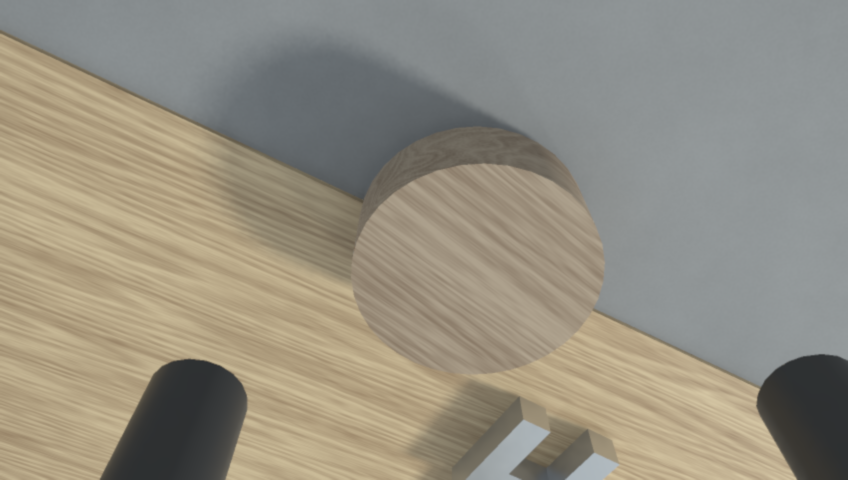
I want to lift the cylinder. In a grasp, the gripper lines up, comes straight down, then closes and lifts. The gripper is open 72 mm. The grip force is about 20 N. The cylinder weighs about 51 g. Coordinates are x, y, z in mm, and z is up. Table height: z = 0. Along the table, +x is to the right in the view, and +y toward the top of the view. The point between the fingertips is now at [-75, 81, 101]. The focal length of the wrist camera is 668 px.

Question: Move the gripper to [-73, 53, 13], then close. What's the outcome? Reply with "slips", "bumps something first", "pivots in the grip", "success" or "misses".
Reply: success

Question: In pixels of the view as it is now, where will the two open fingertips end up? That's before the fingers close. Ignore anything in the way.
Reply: [343, 242] and [603, 240]

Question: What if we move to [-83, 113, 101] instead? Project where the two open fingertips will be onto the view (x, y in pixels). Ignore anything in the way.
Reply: [144, 187] and [759, 181]

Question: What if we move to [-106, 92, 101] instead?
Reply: [7, 332] and [544, 328]

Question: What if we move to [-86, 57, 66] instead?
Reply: [250, 359] and [602, 356]

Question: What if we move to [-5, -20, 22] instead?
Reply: [564, 450] and [790, 448]

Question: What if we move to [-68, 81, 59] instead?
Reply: [332, 242] and [701, 239]
